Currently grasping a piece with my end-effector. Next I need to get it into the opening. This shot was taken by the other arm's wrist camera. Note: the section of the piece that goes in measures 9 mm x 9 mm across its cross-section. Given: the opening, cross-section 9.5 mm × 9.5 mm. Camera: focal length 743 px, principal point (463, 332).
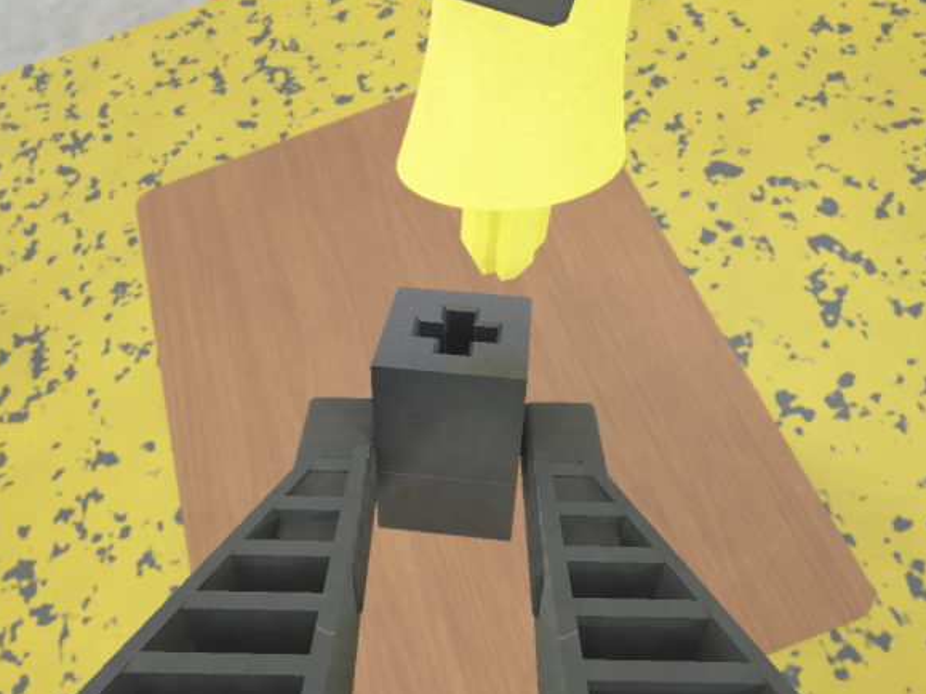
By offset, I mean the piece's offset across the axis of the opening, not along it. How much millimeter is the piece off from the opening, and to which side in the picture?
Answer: 4.6 mm to the right
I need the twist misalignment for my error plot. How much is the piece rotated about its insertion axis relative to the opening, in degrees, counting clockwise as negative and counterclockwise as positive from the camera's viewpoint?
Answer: 28°
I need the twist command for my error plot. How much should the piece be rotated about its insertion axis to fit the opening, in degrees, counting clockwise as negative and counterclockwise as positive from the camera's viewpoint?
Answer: -28°
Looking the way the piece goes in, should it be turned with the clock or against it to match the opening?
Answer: With it
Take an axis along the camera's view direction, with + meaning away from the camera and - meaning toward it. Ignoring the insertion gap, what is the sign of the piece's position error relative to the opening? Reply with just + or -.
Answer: +
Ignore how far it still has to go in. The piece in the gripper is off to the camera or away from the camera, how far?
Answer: Away from the camera, 3.1 mm.
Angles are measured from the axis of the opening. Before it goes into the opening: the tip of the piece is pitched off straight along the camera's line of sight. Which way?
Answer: Away from the lens
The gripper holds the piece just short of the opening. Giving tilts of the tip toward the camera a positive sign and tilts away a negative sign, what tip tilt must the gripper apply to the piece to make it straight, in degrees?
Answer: +14°
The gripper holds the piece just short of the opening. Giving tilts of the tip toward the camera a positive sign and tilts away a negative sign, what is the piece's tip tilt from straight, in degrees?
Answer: -14°
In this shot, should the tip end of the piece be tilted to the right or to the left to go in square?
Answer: It should be tilted to the right.
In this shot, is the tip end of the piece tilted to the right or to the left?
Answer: It's tilted to the left.
